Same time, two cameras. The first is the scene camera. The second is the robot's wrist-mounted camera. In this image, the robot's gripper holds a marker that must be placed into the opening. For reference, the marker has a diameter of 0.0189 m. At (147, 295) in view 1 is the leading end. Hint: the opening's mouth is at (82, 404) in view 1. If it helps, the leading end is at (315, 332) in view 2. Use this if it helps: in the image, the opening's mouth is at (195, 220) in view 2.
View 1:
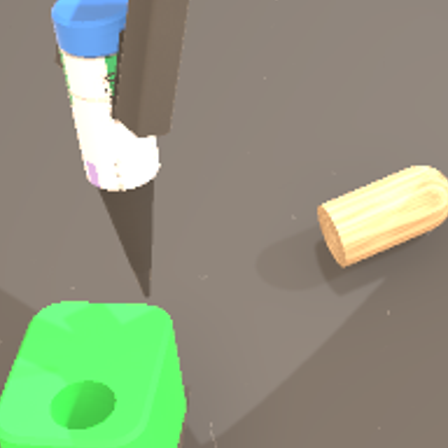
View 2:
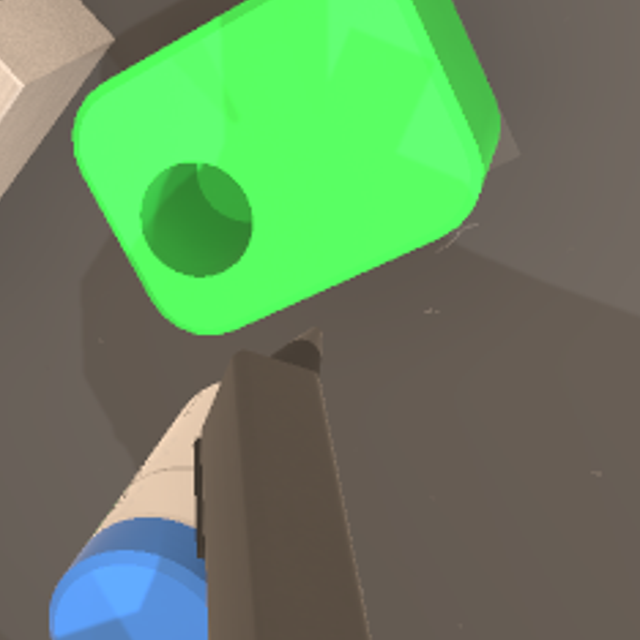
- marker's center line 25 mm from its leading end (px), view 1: (133, 226)
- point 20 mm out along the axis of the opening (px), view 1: (69, 356)
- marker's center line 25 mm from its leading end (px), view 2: (280, 394)
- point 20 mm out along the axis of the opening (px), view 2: (161, 254)
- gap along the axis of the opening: 27.1 mm
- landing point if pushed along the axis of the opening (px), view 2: (346, 278)
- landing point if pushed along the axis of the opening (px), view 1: (159, 362)
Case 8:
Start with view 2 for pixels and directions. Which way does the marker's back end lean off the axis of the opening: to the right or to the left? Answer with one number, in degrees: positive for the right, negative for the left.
0
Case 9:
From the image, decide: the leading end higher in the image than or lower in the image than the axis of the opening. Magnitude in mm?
7.8 mm lower
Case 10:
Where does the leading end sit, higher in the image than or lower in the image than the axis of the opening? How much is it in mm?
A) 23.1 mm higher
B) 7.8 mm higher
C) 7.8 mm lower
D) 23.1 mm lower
C
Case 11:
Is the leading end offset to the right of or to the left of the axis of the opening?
right
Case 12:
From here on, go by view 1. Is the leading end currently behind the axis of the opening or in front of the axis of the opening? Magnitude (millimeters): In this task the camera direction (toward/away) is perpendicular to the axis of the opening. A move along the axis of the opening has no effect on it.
10.5 mm behind
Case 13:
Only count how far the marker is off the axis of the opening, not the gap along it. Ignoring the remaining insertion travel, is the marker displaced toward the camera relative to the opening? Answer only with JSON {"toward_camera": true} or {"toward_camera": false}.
{"toward_camera": false}
